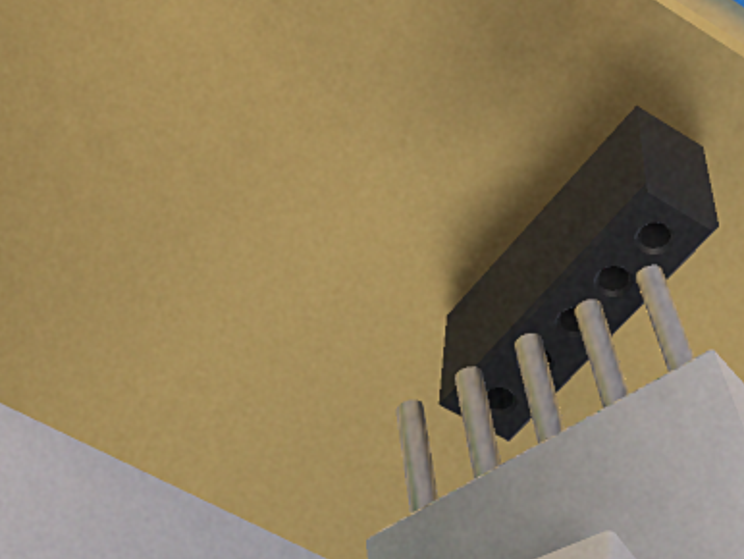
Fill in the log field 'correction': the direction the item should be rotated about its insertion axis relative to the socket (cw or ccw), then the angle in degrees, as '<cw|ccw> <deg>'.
ccw 24
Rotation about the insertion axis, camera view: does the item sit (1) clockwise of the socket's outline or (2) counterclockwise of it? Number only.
1
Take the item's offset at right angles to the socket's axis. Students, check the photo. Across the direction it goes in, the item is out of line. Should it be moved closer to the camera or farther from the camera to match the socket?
Farther
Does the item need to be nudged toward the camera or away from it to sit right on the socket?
Away from it
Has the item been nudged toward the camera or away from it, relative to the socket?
Toward it
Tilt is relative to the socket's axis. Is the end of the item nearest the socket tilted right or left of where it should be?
left
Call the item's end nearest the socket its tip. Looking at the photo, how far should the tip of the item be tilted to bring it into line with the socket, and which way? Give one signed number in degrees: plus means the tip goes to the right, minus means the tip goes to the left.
13°
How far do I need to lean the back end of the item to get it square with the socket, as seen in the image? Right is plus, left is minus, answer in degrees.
-13°
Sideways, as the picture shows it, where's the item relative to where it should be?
Too far left
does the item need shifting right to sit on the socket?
yes
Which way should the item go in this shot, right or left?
It should go right.
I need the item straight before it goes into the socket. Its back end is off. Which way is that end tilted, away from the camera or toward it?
Away from the camera.
